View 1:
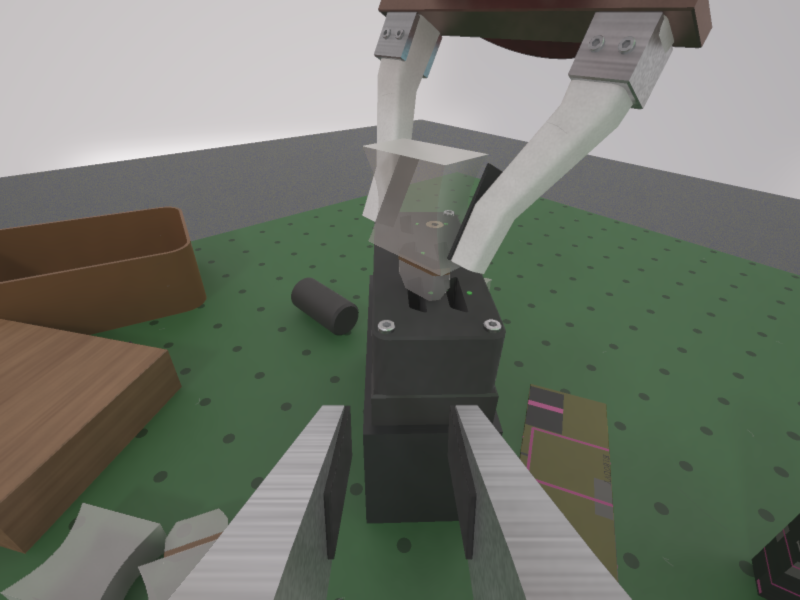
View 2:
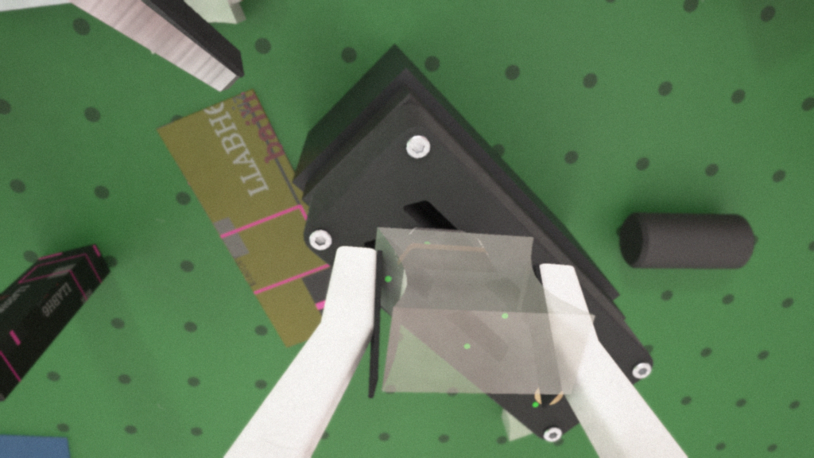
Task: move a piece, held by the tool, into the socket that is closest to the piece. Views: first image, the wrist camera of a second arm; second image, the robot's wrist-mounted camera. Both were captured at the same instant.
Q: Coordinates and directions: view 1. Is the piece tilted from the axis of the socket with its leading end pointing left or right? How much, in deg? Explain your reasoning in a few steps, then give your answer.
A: Leading end at [420, 292]
50 mm back along its center line: [421, 170]
If it were straight, that would be at [428, 171]
The difference has a component of 6.7 px left
At about 2.84 px/mm, that's 6.7 / 2.84 = 2.4 mm
Its tail end leans asin(2.4 / 50) = 3° that way, so its leading end points right
Answer: 3° right

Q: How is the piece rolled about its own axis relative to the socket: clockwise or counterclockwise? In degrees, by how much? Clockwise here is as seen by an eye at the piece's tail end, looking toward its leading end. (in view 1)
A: 39° counterclockwise

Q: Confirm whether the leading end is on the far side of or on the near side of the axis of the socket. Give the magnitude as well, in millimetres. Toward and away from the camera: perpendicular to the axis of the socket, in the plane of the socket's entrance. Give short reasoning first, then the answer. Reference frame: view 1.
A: View 1: leading end at [420, 292], socket at [415, 293]
View 2: leading end at [438, 235], socket at [442, 230]
Let g be the gap along the axis, d the offset away from view 1's camera, and s the offset to the right in view 1
s ≈ 1.9 mm
In view 1 it looks 0.7 mm out along the axis: 0.84 g + 0.54 d = 0.7
In view 2 it looks 1.1 mm out along the axis: 0.44 g + 0.84 d + 0.31 s = 1.1
Solving: g = 0.7 mm, d = 0.3 mm
Answer: 0.3 mm to the far side

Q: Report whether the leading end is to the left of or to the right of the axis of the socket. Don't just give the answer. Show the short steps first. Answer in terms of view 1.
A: Leading end at [420, 292], socket at [415, 293]
Gap along the axis ≈ 0.6 mm
Pushed straight in, it lands at [420, 293]
Its miss has a component of 4.6 px right
Scale that way ≈ 2.39 px/mm
Offset = 4.6 / 2.39 = 1.9 mm
Answer: right

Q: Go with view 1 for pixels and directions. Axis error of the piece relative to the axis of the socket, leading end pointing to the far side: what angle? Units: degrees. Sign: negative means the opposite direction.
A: -1

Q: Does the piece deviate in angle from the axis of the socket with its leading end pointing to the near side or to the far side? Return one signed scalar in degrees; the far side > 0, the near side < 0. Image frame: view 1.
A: -1
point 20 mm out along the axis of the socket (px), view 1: [418, 250]
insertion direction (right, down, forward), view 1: [-0.02, 0.83, 0.55]
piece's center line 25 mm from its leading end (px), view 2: [455, 277]
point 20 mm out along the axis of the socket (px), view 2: [452, 262]
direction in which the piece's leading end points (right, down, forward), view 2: [-0.13, -0.41, 0.90]
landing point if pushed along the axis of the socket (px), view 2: [437, 234]
